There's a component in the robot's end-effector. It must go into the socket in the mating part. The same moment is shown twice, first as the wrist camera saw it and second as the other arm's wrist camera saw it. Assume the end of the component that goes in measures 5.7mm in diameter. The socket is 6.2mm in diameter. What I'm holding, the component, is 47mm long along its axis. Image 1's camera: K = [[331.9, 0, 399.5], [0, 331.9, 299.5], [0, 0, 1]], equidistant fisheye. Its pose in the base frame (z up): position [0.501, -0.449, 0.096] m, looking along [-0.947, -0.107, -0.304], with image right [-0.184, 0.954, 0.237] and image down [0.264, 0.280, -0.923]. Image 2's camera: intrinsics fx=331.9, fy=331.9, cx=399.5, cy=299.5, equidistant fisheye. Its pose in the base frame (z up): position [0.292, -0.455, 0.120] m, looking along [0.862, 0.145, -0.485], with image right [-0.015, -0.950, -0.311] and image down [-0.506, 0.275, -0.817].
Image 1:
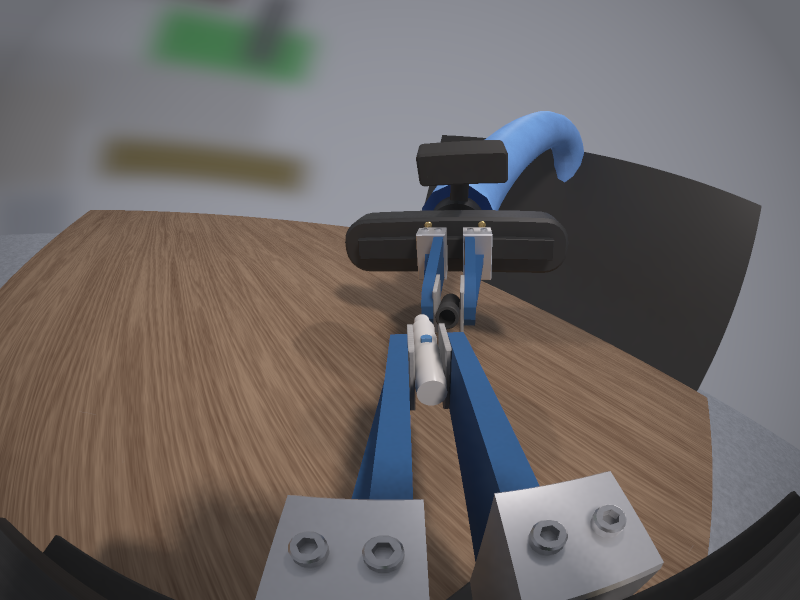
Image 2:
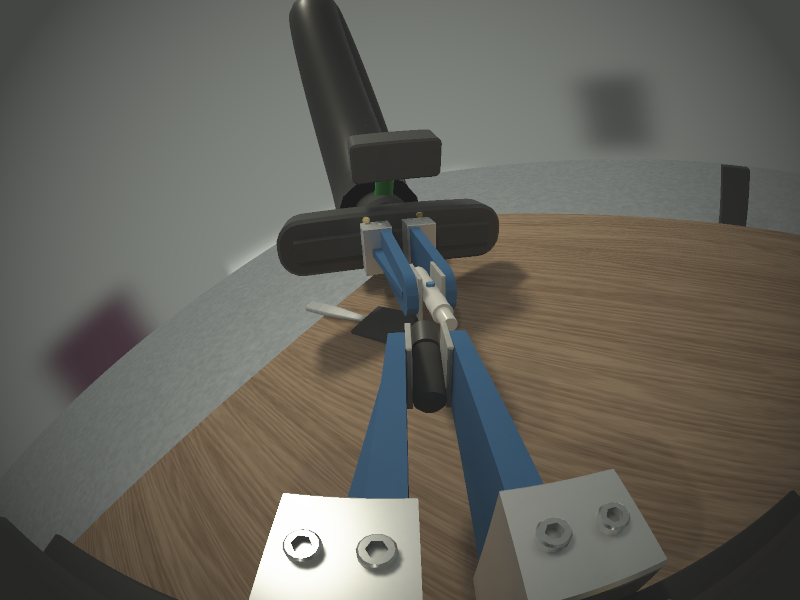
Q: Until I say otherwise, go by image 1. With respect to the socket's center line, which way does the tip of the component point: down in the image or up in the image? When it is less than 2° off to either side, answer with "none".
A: up
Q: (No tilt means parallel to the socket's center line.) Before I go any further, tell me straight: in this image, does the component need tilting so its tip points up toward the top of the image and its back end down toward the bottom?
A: No
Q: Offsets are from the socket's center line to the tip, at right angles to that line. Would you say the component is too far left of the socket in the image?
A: Yes
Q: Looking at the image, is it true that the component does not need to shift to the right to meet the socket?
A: No
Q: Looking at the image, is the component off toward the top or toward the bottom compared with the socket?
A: It's off toward the bottom of the image.
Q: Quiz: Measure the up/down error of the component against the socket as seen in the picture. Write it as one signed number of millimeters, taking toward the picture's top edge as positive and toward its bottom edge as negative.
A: -1.0 mm
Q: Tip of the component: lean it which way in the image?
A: Right
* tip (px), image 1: [421, 321]
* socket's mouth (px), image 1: [447, 317]
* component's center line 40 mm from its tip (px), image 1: [430, 378]
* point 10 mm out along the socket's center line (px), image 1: [445, 324]
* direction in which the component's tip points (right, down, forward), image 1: [0.00, -0.32, 0.95]
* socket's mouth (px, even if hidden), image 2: [423, 330]
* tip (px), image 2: [450, 325]
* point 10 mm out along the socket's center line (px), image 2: [421, 311]
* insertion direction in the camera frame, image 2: [0.01, 0.58, -0.81]
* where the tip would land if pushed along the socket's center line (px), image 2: [451, 330]
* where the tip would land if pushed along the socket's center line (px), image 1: [422, 319]
